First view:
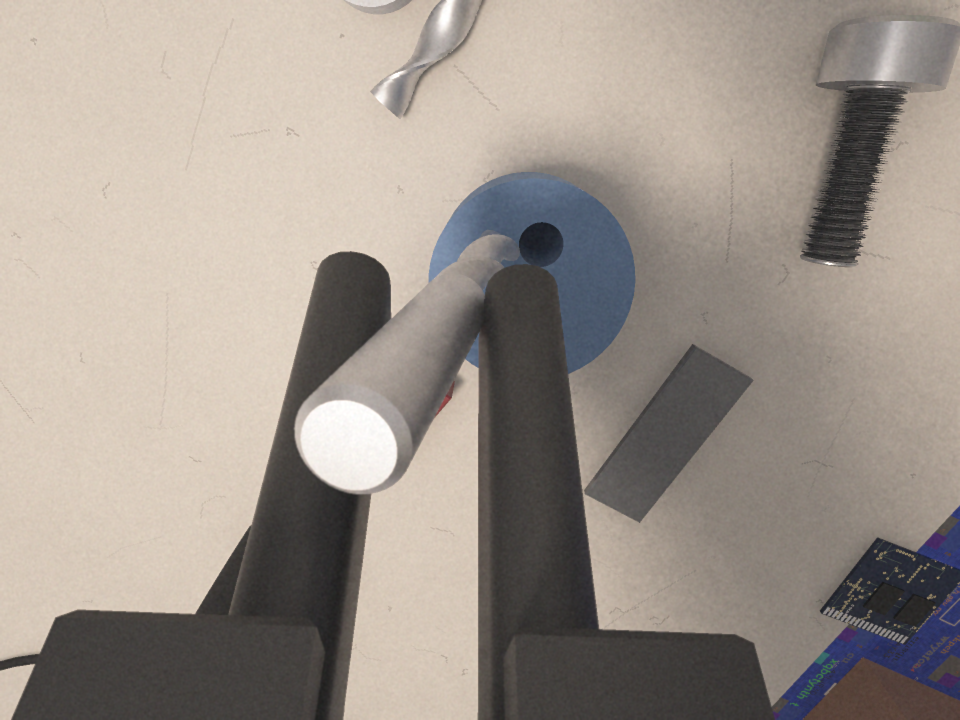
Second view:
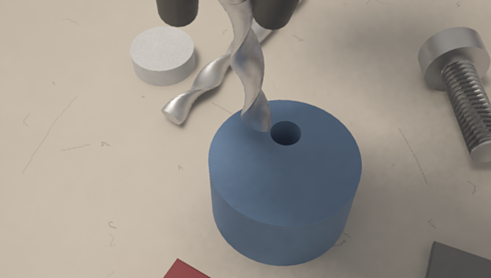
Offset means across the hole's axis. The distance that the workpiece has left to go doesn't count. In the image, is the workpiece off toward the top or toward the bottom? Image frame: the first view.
Top
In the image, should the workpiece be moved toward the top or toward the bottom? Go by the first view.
Bottom
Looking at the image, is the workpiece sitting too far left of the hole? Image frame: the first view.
Yes
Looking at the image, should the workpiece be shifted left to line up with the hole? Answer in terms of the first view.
No
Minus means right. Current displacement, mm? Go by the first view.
11.2 mm
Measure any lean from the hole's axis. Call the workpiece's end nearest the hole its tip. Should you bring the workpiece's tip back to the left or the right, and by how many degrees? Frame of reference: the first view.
The left, 7°
